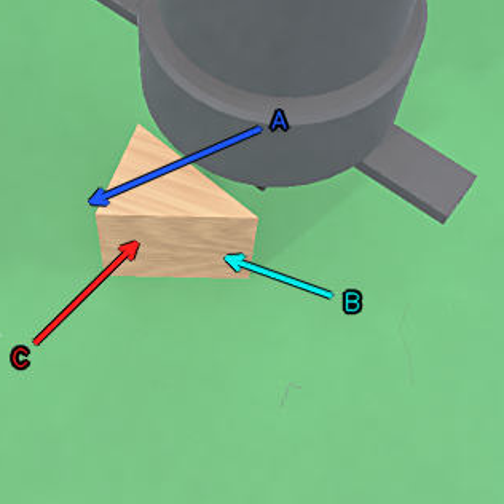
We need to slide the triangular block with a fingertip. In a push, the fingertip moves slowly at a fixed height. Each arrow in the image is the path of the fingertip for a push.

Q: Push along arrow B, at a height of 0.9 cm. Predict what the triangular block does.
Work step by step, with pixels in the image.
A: The push goes from (330, 295) to (227, 258).
In the image, it goes mostly left.
The center of mass is at (164, 218). Projected to the push's height, it's at (164, 236).
The push's line passes through the center of mass.
Pushing left, through the center of mass, slides it with almost no turn.
Answer: It slides along with almost no turn.
